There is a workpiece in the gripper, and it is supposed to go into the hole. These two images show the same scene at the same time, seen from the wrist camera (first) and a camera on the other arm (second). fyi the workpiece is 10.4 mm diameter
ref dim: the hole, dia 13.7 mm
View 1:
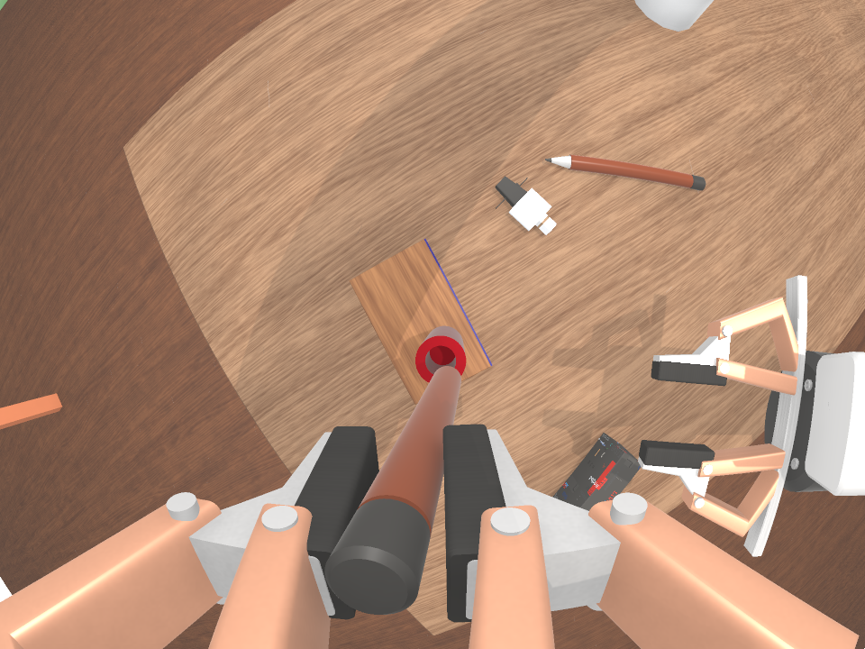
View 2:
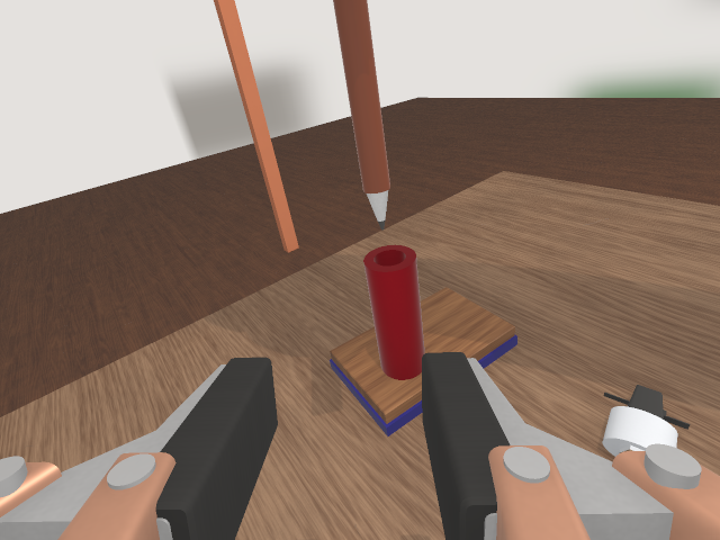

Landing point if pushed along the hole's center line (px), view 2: [387, 263]
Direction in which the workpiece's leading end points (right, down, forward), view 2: [0.15, 0.89, 0.44]
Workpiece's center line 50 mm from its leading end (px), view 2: [363, 94]
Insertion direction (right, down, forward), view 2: [0.14, 0.86, 0.49]
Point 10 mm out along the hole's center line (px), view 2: [387, 236]
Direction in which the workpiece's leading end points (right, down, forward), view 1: [0.12, -0.07, 0.99]

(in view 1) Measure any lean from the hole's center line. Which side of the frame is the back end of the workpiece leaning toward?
Left

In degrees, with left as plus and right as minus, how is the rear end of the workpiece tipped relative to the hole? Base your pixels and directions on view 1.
+3°
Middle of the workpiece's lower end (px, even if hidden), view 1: [450, 371]
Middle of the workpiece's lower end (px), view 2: [382, 229]
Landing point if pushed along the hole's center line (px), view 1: [450, 364]
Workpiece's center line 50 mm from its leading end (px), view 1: [438, 405]

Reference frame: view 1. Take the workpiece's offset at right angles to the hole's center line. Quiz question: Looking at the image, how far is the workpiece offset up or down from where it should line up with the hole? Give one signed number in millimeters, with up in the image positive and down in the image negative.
-1.7 mm
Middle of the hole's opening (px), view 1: [440, 361]
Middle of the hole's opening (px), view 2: [389, 257]

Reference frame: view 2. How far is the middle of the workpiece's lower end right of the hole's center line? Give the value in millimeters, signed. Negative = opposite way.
-1.3

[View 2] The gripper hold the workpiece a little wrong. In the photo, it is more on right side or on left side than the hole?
Left side
